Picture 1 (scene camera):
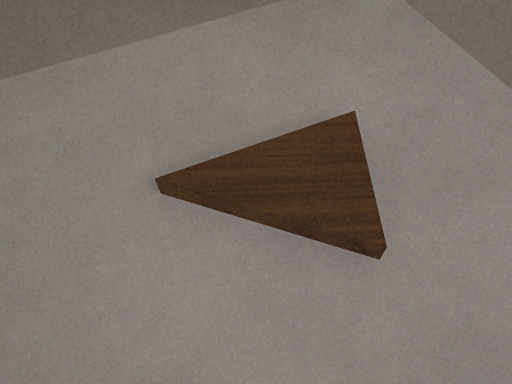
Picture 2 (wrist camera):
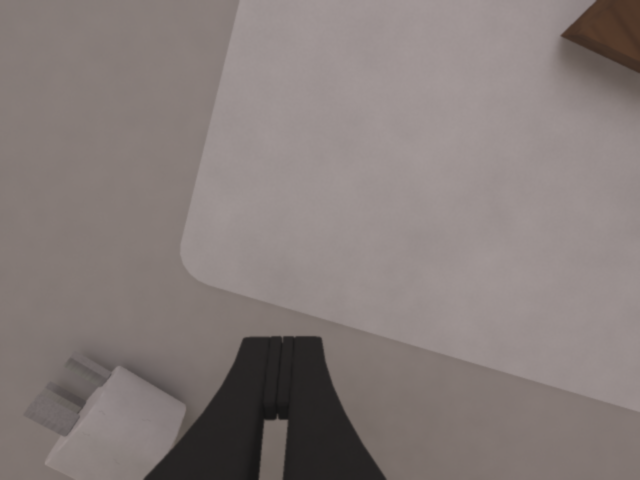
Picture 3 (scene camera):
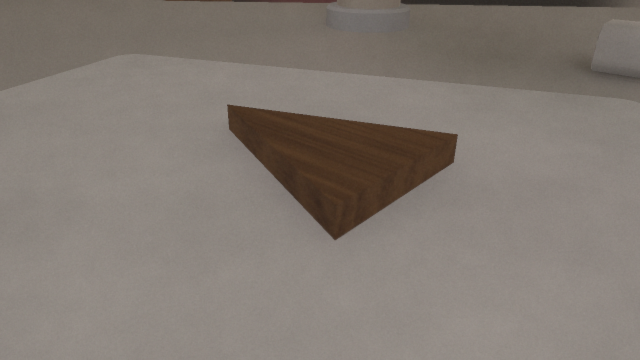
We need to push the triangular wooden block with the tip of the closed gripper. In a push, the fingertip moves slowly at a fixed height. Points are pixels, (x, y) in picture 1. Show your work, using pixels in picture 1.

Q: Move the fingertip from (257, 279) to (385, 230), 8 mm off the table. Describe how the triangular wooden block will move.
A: Center of mass: (296, 181)
Looking along the push, its line passes 39 mm right of the center of mass.
Pushing on the right turns it counterclockwise.
Answer: It slides, and turns counterclockwise by about 20° (seen from above).
